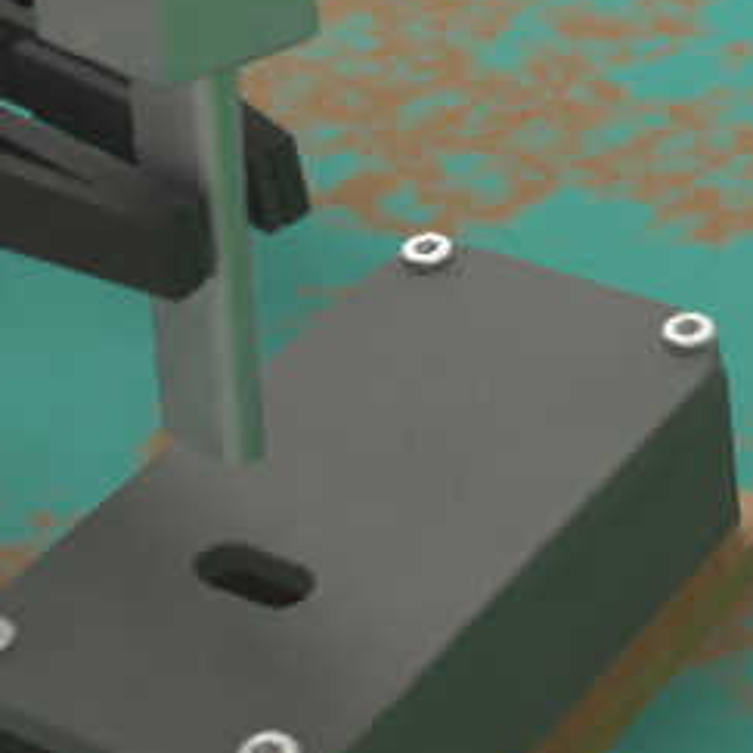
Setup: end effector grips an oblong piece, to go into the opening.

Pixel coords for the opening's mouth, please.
(253, 573)
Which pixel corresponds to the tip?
(213, 438)
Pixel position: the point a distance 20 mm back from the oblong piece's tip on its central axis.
(198, 262)
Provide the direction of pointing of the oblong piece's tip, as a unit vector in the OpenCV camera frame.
[-0.02, 0.90, 0.44]
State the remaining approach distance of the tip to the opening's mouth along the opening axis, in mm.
19.5 mm
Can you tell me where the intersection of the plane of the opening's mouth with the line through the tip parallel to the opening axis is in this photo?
(246, 582)
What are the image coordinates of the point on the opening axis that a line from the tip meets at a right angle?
(220, 430)
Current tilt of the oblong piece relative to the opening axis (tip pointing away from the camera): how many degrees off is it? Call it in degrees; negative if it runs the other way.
-8
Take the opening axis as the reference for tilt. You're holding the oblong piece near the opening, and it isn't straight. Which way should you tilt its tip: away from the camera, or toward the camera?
away
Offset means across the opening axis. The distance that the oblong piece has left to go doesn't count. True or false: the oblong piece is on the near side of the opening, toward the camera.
True
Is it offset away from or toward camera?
Toward
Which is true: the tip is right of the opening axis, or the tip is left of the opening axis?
left
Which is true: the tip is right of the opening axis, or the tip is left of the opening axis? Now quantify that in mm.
0.9 mm left
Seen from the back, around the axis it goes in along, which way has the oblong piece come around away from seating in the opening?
Clockwise
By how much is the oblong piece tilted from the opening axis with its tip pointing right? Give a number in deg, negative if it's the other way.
-7
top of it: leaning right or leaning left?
right
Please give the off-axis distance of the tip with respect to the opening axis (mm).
1.4
